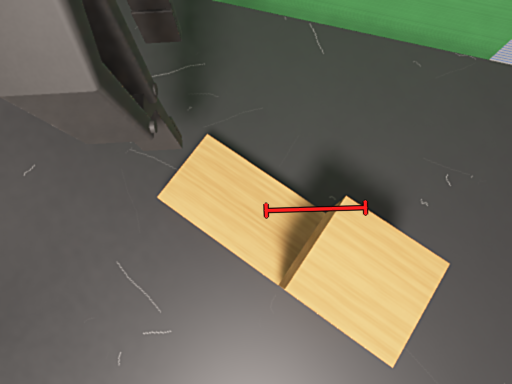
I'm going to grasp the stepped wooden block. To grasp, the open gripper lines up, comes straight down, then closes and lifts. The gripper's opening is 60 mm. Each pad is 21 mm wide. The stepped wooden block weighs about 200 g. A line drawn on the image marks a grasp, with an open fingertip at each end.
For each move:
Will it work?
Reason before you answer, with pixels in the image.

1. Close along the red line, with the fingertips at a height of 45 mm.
Open fingertips: [266, 210] and [365, 207]
Way in: clear.
The fingers overlap it by 24 mm from their tips.
They meet a corner or a slope.
That's too steep for friction to hold.
Answer: No
